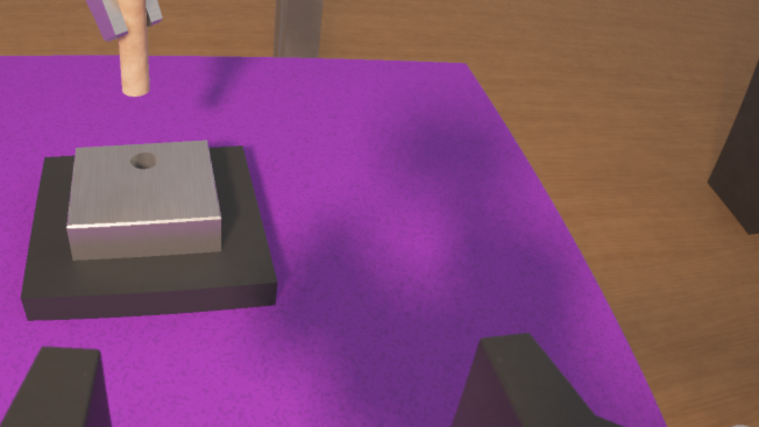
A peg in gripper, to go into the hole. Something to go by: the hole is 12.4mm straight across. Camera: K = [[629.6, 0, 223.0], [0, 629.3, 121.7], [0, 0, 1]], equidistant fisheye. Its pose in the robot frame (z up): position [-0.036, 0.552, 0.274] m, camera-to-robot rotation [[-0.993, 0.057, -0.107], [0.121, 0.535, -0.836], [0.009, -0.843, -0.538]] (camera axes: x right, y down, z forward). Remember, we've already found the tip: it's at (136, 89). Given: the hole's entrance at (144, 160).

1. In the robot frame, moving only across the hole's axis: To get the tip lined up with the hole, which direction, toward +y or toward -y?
+y
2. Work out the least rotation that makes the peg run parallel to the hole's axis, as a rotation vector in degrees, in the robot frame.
[0, 0, 0]
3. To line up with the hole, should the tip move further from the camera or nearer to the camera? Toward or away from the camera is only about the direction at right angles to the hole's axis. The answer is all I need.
nearer
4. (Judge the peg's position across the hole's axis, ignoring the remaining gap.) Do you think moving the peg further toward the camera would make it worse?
No
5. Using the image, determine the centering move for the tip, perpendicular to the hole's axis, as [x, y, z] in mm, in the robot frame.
[-1.4, 1.8, 0.0]
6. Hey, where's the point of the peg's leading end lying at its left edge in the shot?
(122, 90)
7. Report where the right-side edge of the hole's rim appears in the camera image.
(158, 159)
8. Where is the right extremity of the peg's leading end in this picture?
(149, 88)
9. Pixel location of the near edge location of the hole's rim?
(145, 169)
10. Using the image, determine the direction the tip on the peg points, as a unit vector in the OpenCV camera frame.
[-0.01, 0.85, 0.53]
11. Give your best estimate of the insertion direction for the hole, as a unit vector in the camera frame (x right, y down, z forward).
[-0.01, 0.84, 0.54]
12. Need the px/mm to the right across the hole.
2.3
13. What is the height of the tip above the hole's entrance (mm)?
35.0
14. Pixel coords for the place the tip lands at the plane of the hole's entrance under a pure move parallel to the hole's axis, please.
(141, 158)
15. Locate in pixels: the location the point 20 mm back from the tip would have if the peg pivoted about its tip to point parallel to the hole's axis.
(133, 45)
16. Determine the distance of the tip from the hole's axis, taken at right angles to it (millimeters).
2.2
